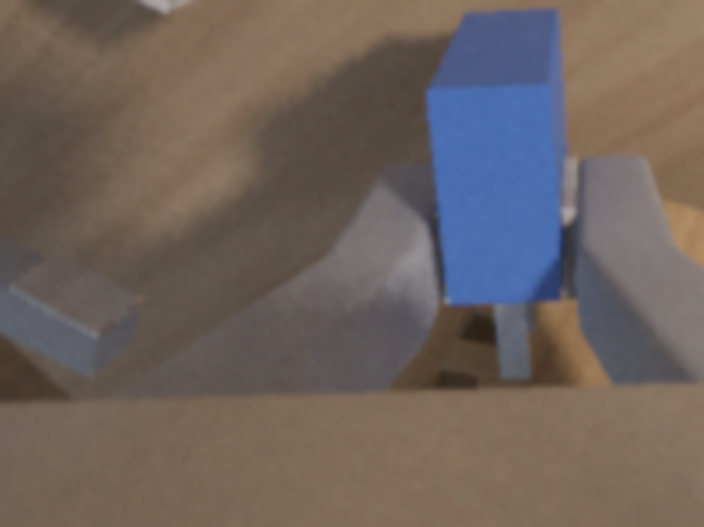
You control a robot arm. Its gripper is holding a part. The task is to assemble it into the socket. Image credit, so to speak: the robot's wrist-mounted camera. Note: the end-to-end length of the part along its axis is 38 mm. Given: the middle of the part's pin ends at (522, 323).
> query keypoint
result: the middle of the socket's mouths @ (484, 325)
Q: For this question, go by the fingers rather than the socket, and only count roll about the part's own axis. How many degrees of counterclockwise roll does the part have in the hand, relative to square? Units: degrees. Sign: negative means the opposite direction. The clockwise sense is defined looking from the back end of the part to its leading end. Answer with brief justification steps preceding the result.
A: Across its leading end, its midline runs from (508, 323) to (535, 322)
Square in the fingers, that would run from (508, 323) to (535, 322)
So it's rolled about 0°
Answer: 0
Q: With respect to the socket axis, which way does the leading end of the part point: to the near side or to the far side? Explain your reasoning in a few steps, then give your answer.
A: If it were straight, the part would be seen about 49° from end-on
It's seen about 62° from end-on
Its back end leans 62 - 49 = 13° to the far side, so its leading end points to the near side
Answer: near side
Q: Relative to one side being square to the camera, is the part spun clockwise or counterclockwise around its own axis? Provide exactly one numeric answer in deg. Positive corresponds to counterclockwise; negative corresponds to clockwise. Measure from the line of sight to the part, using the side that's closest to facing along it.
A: -5
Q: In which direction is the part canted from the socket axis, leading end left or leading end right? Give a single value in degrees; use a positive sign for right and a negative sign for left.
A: -2
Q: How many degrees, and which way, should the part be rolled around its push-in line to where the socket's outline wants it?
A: 17° clockwise.
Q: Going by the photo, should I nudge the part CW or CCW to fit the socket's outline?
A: Nudge it 17° CW.
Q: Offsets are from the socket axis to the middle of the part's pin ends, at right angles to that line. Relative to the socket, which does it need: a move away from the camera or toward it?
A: away
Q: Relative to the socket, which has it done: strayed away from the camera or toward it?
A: toward
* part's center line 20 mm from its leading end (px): (511, 184)
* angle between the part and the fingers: 90 deg
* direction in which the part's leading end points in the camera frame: [0.06, 0.93, 0.36]
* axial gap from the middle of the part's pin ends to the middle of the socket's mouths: 5.2 mm
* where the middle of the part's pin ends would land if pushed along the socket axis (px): (525, 351)
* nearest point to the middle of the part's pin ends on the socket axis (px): (480, 297)
